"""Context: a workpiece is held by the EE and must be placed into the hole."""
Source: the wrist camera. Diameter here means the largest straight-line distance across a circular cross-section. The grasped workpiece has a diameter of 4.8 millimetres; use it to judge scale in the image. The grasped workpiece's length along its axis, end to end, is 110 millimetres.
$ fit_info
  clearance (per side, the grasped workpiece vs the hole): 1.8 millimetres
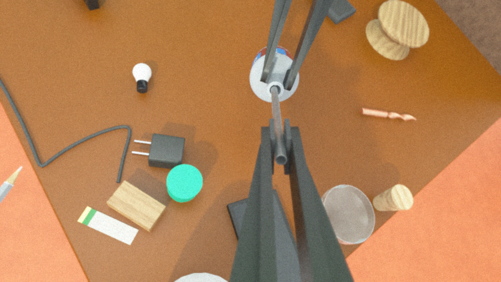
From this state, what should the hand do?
It's lined up and straight, so guide it straight in.
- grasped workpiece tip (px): [274, 89]
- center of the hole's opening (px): [275, 90]
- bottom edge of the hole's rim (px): [274, 95]
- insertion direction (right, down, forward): [0.05, -0.41, 0.91]
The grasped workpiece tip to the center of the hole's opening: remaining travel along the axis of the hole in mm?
Hard to tell from nearly end-on: roughly 0 to 5 mm. A look from the side would settle it.
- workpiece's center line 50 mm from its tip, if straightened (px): [275, 111]
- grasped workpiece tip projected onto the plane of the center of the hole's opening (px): [274, 88]
